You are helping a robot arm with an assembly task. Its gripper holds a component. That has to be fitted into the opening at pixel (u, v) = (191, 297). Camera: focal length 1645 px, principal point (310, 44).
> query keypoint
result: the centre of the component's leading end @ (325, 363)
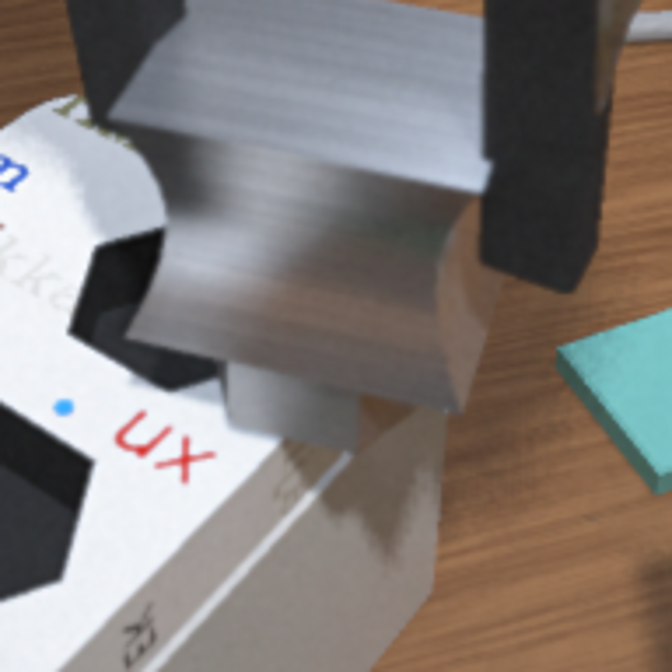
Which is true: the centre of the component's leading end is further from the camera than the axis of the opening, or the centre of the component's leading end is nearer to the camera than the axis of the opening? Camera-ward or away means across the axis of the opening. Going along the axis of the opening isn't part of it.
Nearer
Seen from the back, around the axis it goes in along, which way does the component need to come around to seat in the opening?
Clockwise
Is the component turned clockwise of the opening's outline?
No.
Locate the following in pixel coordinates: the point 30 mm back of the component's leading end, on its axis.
(330, 117)
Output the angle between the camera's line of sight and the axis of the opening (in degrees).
46 degrees
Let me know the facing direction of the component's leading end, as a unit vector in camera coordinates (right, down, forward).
[-0.01, 0.82, 0.57]
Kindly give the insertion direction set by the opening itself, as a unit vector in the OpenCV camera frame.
[-0.01, 0.82, 0.57]
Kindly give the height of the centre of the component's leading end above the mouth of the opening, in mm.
1.8 mm
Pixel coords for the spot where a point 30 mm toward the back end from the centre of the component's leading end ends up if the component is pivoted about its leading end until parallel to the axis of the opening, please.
(331, 117)
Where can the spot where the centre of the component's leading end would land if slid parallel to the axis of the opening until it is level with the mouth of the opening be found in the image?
(325, 376)
